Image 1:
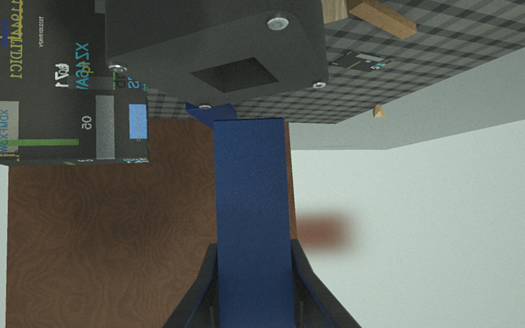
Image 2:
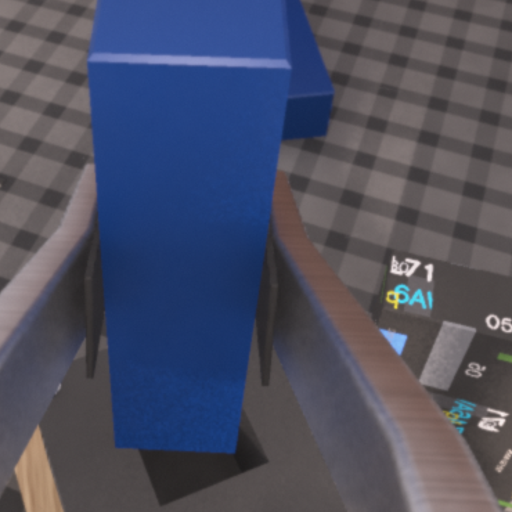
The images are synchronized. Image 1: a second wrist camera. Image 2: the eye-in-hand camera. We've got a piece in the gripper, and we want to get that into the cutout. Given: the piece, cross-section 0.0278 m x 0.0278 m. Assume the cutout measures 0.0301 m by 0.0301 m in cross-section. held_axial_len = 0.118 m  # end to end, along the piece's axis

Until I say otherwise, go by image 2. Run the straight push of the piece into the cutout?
No. Turn the piece 24° counterclockwise, as seen from its rear end. Shift the piece 4.1 mm right and 1.7 mm away from the camera. Then guide it straight in.
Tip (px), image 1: (248, 125)
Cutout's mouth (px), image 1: (236, 77)
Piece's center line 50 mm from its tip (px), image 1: (253, 241)
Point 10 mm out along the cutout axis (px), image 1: (238, 99)
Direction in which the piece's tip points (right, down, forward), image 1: [-0.05, -1.00, 0.08]
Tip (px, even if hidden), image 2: (176, 396)
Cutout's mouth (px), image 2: (192, 430)
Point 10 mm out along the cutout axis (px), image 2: (193, 413)
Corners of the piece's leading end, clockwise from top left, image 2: (127, 347), (230, 351), (231, 451), (118, 446)
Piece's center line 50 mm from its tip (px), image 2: (181, 275)
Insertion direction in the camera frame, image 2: [0.01, 0.69, 0.72]
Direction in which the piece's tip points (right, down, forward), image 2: [-0.01, 0.71, 0.70]
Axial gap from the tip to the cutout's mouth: 22.5 mm
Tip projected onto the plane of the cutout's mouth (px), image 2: (177, 436)
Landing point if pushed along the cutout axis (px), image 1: (245, 75)
